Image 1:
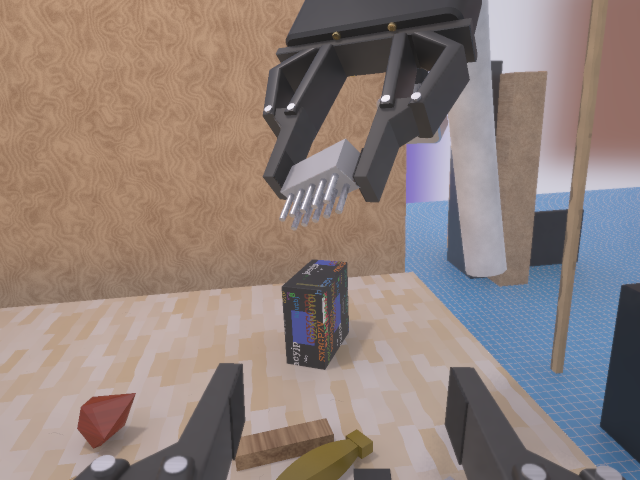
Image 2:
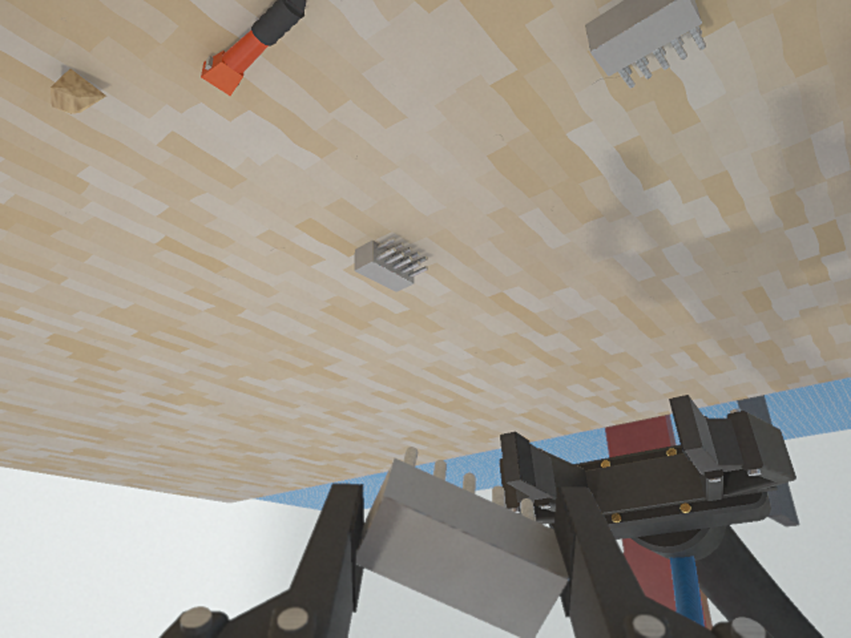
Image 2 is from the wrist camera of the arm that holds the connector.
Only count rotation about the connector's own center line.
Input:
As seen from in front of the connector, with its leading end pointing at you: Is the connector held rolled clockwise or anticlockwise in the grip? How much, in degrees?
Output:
anticlockwise, 23.6°

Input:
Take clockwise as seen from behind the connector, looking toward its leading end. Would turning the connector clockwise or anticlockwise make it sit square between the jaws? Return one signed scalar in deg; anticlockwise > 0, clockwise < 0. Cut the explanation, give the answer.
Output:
23.6

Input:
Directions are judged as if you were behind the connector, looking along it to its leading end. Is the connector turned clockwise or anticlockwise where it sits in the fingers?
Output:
clockwise

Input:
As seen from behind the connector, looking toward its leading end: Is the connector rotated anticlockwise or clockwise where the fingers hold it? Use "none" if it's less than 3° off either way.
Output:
clockwise
